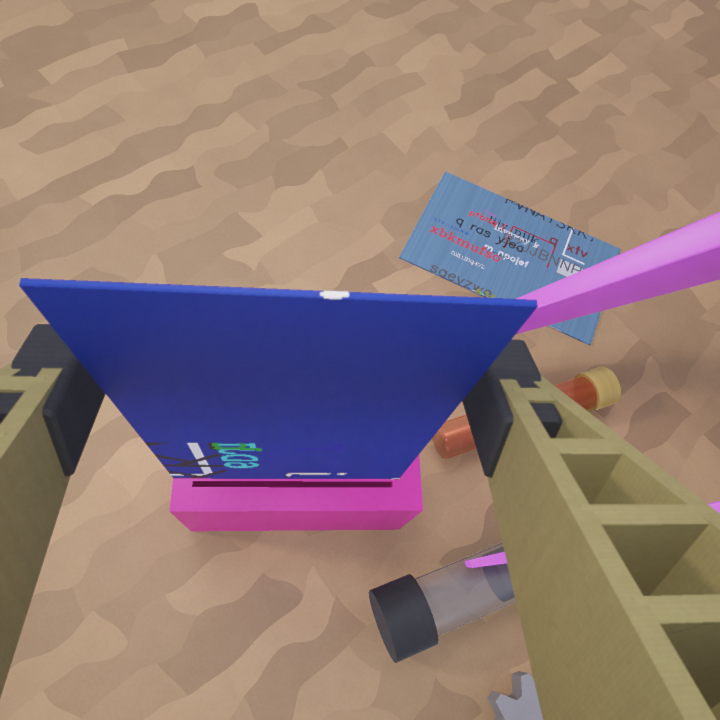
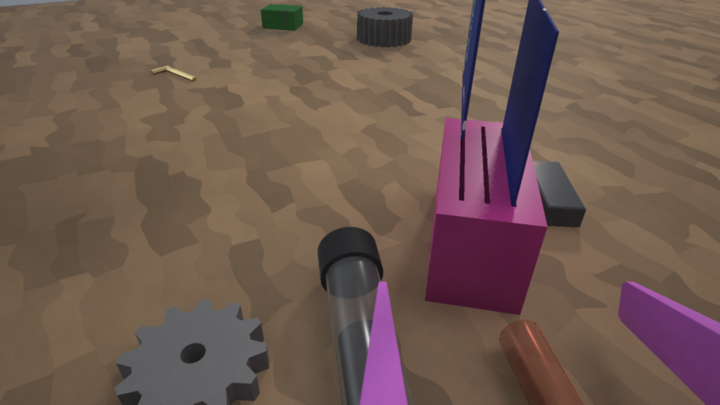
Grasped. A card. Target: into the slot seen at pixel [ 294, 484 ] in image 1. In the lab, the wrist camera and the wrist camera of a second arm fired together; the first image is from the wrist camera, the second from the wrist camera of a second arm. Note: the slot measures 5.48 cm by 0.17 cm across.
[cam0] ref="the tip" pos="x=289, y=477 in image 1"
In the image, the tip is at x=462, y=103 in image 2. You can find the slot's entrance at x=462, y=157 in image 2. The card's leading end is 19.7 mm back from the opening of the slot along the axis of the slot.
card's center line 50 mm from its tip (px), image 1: x=290, y=407
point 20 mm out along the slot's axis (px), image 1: x=295, y=466
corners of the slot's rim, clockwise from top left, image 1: x=195, y=481, x=389, y=481, x=390, y=487, x=194, y=487
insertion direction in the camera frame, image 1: [-0.12, 0.41, 0.90]
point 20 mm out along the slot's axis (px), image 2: x=470, y=104
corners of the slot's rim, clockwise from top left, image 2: x=461, y=125, x=465, y=125, x=464, y=199, x=458, y=199
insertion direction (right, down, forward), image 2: [-0.01, 0.82, 0.58]
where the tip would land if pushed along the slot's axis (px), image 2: x=455, y=154
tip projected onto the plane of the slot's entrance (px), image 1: x=288, y=493

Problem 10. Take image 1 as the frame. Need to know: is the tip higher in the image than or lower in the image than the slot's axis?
lower

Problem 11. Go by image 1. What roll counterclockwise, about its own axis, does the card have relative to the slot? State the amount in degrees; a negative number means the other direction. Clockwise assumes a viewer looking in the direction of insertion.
0

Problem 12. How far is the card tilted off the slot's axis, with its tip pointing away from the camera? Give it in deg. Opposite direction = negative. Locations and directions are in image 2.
0

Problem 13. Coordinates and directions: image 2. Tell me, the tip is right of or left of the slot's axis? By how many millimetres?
left, 2.6 mm

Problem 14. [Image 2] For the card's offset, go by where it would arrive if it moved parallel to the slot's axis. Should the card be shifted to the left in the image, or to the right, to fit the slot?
It should be shifted to the right.
